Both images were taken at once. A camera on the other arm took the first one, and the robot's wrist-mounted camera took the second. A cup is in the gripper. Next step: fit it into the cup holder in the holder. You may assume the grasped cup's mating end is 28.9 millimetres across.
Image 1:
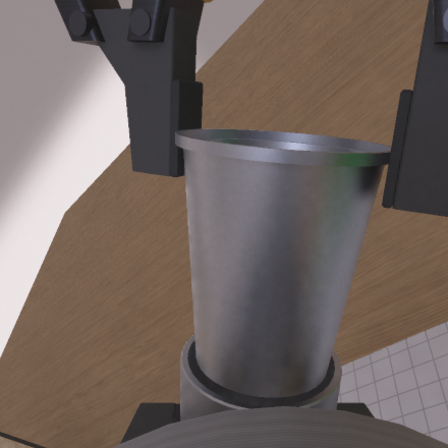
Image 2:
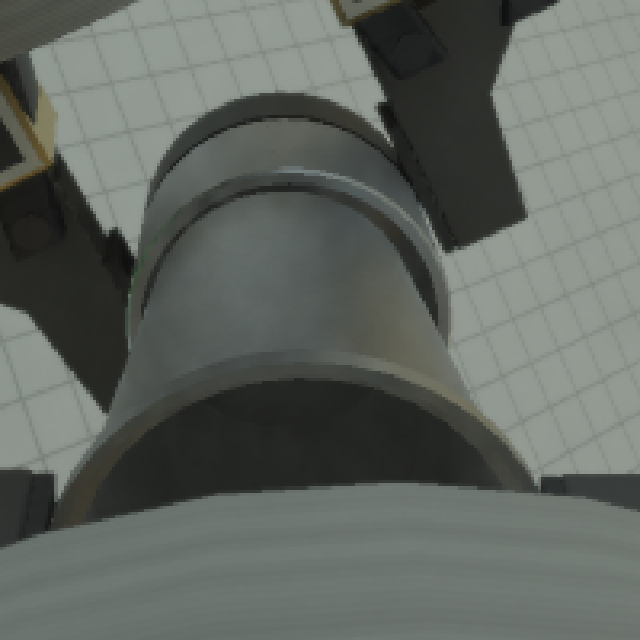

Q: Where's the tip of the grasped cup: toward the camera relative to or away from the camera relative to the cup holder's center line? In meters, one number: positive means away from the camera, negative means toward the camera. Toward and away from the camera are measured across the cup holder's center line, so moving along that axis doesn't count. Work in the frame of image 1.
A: -0.0021
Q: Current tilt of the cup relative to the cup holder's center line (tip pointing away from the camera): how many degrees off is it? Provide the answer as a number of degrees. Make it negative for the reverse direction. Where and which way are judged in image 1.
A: -3.8
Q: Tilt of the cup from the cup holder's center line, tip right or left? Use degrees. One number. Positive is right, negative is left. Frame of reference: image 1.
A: -1.4
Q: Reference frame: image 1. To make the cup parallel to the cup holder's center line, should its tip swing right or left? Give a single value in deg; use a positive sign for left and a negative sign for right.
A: -1.4
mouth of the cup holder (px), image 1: (260, 356)
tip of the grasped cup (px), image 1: (261, 357)
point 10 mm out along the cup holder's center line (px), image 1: (263, 318)
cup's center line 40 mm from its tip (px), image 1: (279, 178)
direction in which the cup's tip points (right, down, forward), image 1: [-0.07, 0.94, 0.32]
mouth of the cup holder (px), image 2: (289, 325)
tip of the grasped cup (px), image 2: (282, 313)
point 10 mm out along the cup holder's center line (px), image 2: (293, 365)
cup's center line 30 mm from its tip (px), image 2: (292, 468)
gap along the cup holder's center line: 0.0011 m
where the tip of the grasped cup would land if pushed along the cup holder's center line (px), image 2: (282, 309)
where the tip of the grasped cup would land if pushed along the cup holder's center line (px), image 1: (260, 362)
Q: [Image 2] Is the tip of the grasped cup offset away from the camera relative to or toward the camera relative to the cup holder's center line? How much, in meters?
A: toward, 0.0020 m
